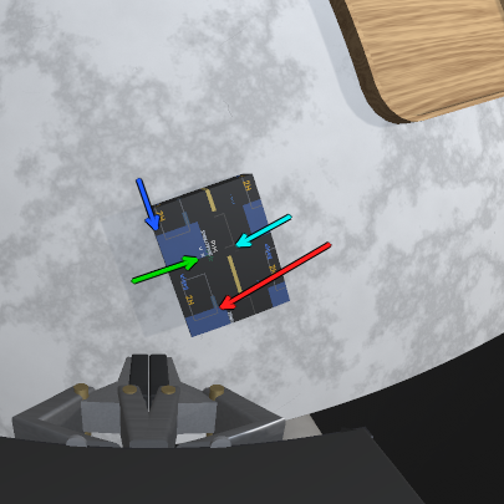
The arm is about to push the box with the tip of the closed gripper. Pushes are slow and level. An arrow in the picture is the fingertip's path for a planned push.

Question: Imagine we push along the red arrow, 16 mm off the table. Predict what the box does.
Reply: It slides, and turns clockwise by about 50° (seen from above).
